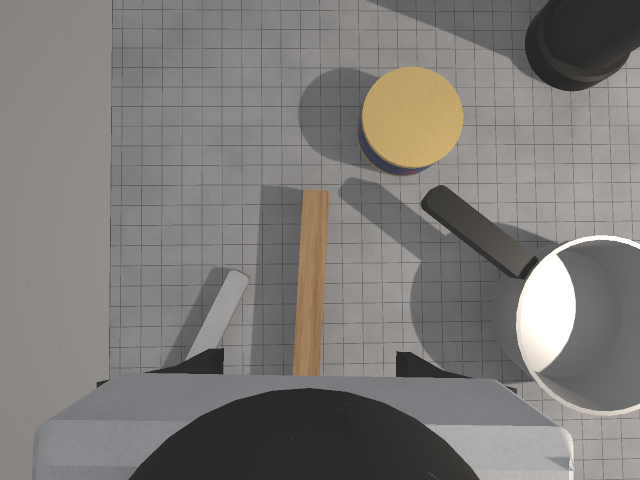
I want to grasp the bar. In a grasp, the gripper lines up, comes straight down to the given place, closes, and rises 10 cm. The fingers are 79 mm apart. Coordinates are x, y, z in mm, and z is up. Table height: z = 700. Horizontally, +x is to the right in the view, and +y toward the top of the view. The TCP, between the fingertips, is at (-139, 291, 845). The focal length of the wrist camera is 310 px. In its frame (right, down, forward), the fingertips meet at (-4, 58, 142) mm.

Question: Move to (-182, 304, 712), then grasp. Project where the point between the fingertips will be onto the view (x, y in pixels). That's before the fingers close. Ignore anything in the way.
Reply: (263, 295)

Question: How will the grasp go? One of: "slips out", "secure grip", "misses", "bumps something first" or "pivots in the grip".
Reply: bumps something first

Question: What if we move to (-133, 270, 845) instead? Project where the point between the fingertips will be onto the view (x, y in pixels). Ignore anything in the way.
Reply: (324, 414)

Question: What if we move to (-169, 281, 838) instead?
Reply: (247, 383)

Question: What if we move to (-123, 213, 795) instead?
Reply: (336, 463)

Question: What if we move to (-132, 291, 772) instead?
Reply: (321, 326)
